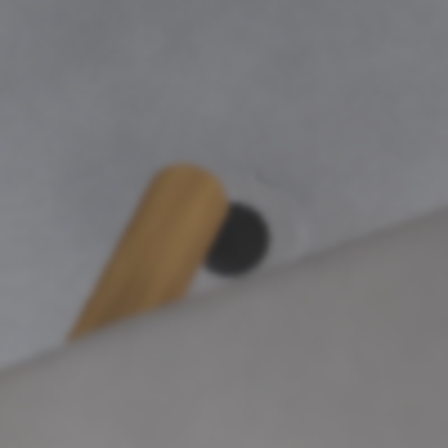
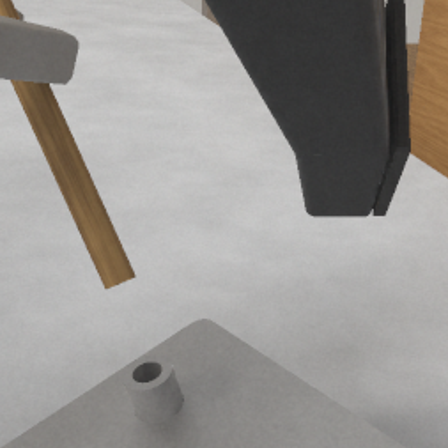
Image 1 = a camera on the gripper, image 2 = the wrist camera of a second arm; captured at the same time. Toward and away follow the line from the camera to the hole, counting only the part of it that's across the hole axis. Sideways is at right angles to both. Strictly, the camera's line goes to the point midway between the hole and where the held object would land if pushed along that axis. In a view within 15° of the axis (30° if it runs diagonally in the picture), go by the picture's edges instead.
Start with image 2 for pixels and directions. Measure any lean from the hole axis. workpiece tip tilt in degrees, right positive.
4
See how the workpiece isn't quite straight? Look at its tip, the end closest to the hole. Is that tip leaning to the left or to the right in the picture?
Right
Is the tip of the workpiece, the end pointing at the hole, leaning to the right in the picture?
Yes
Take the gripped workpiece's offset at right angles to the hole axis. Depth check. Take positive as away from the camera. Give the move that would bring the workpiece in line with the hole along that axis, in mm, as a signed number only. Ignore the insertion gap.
+2
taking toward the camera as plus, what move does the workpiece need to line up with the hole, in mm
-2 mm
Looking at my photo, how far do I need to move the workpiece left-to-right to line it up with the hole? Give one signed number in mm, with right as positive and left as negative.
-1 mm
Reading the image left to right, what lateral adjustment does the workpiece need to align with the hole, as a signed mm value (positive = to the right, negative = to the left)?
-1 mm
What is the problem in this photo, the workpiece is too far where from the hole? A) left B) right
B
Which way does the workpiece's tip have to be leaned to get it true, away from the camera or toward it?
Away
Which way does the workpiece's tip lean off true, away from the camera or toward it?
Toward
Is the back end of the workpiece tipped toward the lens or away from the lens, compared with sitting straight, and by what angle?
Away from the lens, 35°
